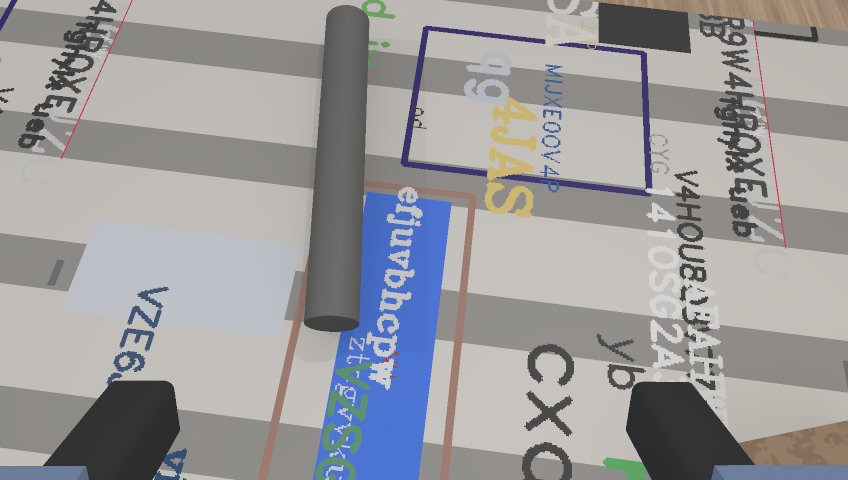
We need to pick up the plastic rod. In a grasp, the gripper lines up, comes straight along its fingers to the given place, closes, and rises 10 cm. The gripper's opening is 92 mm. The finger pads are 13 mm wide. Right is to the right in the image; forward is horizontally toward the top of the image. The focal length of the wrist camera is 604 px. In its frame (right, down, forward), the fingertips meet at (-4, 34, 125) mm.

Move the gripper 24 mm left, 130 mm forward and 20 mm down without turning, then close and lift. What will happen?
The fingers miss it, and close on air.

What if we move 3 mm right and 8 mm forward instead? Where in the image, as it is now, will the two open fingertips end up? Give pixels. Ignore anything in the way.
(201, 363) and (633, 364)

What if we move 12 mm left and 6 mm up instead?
(106, 396) and (575, 397)

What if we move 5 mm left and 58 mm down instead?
(228, 438) and (542, 438)

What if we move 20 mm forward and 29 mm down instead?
(231, 346) and (578, 348)

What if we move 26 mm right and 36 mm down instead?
(328, 428) and (677, 428)

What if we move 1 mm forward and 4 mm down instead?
(187, 400) and (618, 401)

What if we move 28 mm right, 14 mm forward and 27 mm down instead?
(337, 366) and (692, 367)
